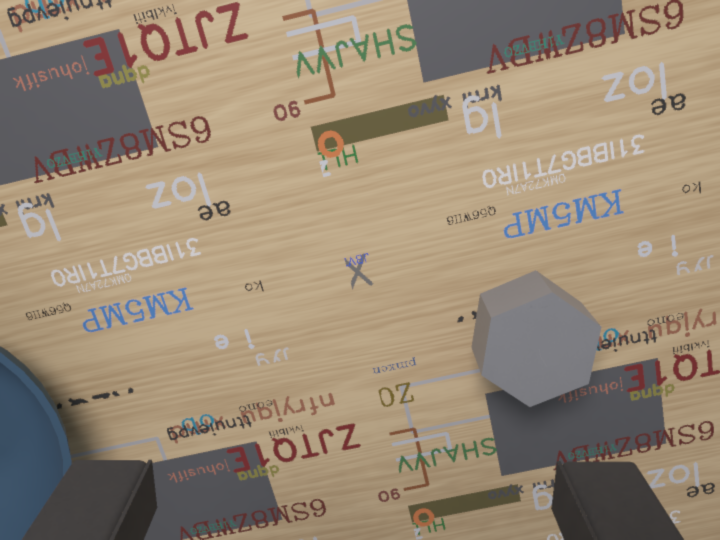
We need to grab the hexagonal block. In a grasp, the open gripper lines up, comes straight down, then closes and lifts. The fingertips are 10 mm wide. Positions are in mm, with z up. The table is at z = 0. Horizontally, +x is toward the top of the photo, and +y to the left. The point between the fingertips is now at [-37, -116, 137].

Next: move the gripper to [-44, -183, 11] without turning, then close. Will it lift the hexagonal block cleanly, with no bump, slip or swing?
No

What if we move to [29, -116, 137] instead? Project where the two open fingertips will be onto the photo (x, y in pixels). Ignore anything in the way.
[110, 110] and [595, 114]

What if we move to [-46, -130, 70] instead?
[279, 360] and [537, 361]

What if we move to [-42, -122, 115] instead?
[217, 439] and [555, 440]

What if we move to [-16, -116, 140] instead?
[136, 391] and [570, 393]

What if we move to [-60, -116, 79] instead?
[223, 421] and [487, 422]
